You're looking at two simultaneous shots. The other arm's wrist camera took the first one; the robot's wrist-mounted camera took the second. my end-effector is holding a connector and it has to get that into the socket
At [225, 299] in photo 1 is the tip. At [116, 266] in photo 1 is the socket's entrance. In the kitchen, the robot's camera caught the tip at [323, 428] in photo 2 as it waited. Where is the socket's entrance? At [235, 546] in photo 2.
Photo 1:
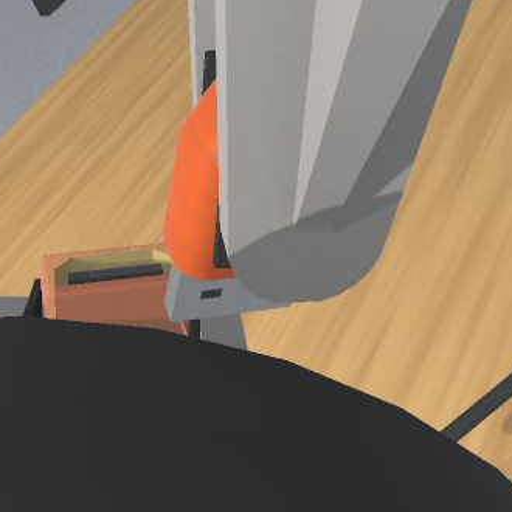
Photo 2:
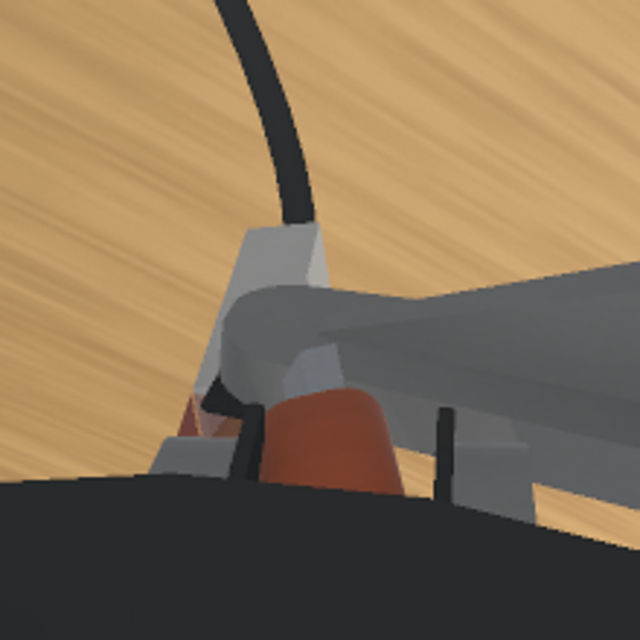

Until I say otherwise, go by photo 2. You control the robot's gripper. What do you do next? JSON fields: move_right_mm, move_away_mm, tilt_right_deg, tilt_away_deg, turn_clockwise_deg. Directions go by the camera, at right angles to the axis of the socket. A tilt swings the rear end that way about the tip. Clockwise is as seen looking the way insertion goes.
{"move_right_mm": -4.9, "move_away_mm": 13.1, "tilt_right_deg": -9, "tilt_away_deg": 6, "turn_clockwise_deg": 3}
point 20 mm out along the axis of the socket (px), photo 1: [117, 116]
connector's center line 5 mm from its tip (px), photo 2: [329, 460]
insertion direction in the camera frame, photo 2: [0.02, -0.38, 0.92]
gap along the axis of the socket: 0.08 cm
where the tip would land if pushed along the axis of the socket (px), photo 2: [324, 423]
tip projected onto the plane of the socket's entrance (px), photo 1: [224, 305]
